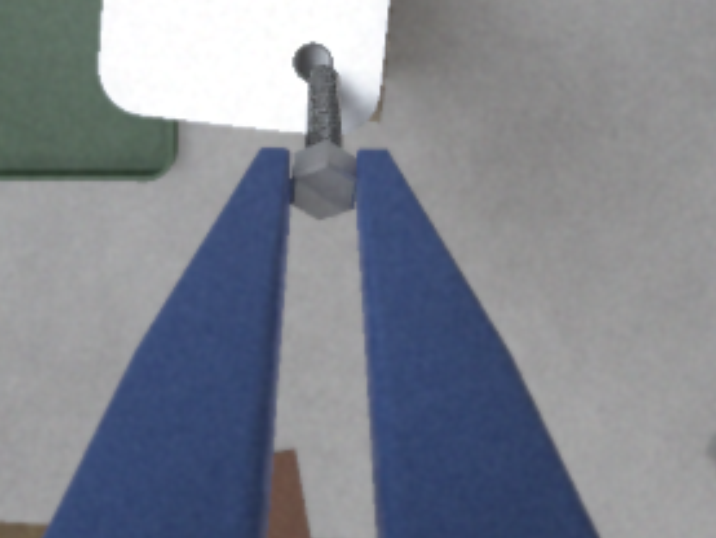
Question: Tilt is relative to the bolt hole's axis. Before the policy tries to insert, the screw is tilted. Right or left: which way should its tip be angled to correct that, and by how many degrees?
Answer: Right, 5 degrees
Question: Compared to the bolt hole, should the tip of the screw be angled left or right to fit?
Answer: Right.
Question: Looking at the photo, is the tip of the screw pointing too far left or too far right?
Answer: It's pointing too far left.
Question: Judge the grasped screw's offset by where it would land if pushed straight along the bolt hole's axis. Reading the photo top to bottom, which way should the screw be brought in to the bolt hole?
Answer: Toward the top
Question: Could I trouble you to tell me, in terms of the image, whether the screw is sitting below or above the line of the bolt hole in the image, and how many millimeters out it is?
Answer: Below, 3.6 mm
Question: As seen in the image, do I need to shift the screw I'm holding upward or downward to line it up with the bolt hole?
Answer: upward
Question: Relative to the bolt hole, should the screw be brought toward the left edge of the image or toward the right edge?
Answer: It should be brought toward the left edge.
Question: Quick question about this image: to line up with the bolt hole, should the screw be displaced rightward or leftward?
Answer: It should be displaced leftward.
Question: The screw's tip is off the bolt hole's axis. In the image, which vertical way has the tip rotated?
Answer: Up
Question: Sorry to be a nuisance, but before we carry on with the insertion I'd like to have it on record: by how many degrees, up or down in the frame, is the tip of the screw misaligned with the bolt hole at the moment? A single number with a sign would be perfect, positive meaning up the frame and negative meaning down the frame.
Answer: +22°
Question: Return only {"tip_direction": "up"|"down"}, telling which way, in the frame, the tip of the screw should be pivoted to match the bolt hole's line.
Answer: {"tip_direction": "down"}
